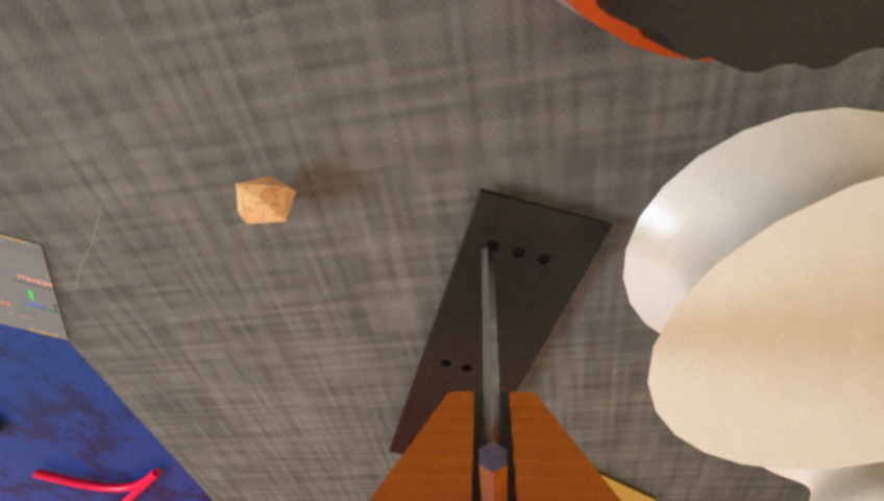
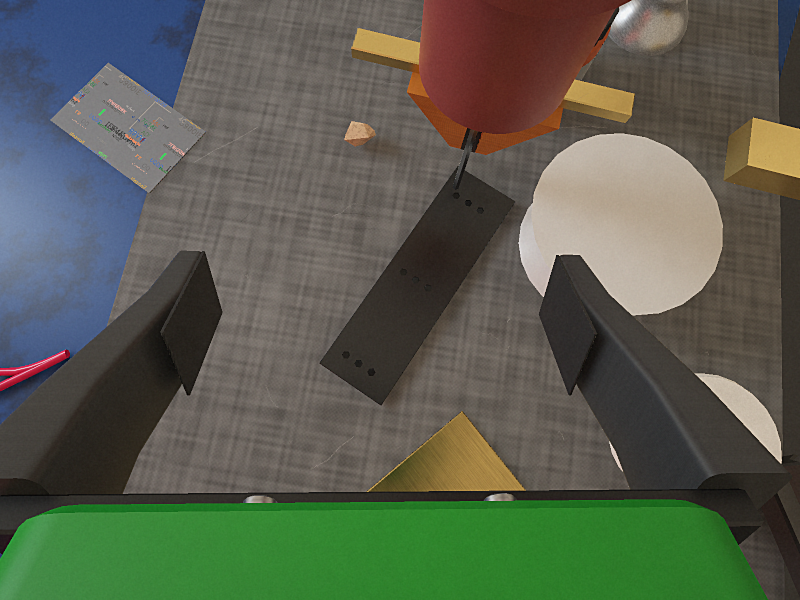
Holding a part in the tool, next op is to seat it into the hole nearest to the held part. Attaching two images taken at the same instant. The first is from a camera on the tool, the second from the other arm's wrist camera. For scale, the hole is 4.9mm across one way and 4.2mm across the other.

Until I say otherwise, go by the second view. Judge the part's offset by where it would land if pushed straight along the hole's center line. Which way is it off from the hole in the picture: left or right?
Left

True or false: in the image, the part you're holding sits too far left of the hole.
True

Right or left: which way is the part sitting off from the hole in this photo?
left

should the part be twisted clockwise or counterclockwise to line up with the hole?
clockwise

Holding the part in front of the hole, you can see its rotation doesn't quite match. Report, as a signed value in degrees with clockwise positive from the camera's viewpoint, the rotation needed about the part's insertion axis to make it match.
+19 degrees

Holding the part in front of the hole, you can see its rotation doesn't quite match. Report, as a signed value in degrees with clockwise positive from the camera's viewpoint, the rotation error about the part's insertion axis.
-19 degrees

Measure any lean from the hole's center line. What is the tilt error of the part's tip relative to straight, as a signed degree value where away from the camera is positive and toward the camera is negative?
+3°

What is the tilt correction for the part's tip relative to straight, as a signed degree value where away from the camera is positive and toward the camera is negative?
-3°

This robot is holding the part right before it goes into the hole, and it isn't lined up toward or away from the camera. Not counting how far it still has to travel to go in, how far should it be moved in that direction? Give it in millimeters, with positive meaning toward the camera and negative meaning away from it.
+2 mm

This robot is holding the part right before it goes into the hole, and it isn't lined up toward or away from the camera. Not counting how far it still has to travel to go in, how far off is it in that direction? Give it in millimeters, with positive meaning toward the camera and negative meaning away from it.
-2 mm

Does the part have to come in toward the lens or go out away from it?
in
